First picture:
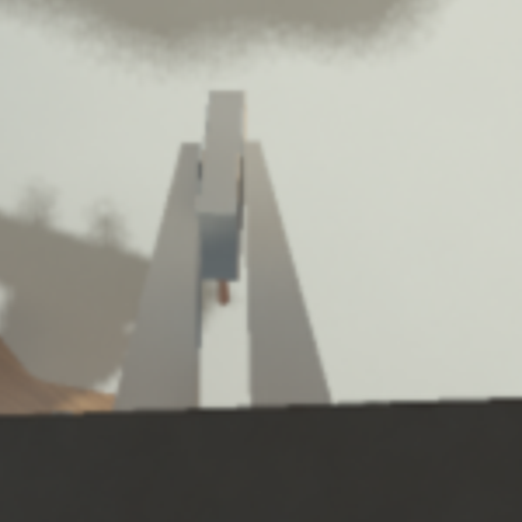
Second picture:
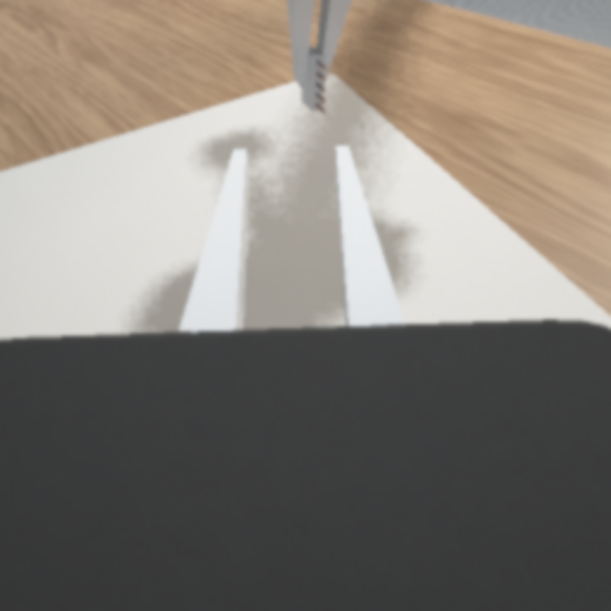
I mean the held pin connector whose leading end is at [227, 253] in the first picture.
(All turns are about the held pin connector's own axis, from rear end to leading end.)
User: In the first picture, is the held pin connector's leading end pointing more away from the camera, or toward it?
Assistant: Away
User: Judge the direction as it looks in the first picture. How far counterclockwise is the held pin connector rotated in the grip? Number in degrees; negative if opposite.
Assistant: -4
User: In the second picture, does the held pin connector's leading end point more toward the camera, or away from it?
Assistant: Toward
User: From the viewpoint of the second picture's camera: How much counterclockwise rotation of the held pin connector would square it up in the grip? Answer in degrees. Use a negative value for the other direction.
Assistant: -4
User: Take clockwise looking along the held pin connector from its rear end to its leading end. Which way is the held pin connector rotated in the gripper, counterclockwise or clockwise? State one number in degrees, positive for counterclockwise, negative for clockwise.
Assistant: -4
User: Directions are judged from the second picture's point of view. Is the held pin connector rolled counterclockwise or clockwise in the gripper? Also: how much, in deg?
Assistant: Counterclockwise, 4°
